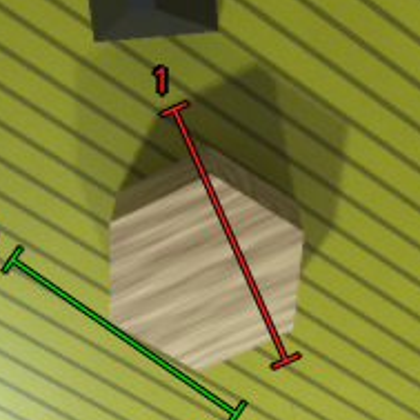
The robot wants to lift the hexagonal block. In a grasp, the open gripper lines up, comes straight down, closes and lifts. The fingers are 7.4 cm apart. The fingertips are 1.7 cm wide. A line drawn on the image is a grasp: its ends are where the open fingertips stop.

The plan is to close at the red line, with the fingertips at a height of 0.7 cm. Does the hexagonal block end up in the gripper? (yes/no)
yes
